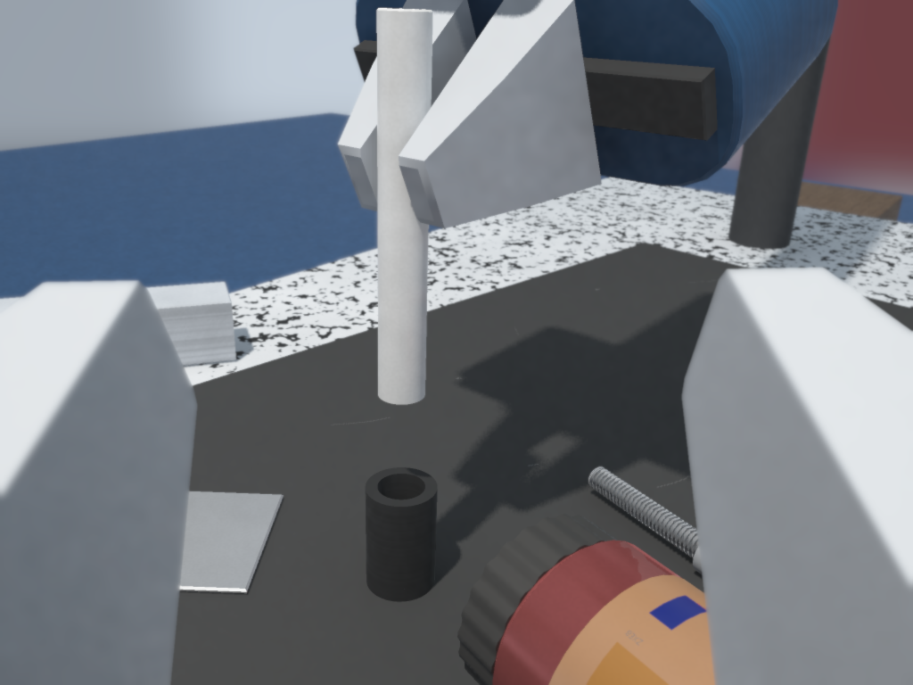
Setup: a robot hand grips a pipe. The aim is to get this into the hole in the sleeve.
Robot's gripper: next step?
It's lined up and straight, so push it straight in.
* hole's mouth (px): (401, 486)
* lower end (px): (401, 393)
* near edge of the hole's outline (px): (401, 499)
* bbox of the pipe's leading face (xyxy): [378, 383, 425, 404]
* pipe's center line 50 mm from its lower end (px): (403, 199)
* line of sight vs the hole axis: 57 degrees
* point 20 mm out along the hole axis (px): (402, 420)
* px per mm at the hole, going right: 3.7
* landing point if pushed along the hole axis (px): (400, 486)
